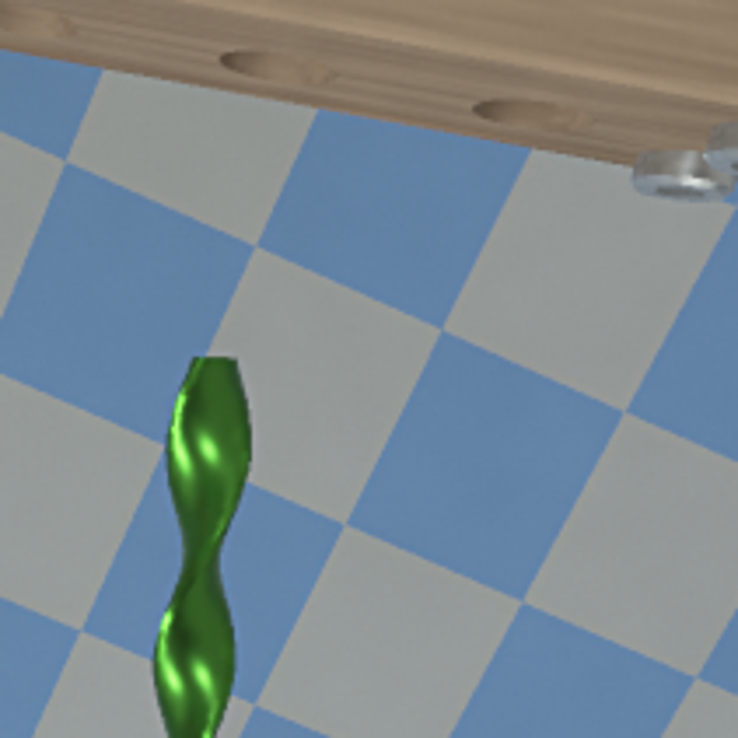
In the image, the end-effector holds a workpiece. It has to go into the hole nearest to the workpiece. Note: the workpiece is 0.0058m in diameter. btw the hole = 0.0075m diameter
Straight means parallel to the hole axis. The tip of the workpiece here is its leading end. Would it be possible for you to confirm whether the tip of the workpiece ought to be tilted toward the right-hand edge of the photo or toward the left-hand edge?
It ought to be tilted toward the right-hand edge.

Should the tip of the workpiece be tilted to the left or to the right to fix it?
The tip should be tilted to the right.
